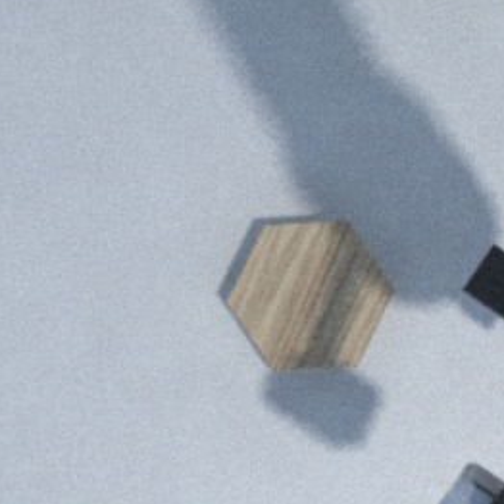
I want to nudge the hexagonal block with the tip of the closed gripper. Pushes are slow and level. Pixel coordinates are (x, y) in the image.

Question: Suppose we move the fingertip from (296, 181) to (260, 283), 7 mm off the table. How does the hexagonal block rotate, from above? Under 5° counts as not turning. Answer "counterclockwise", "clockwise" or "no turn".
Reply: counterclockwise
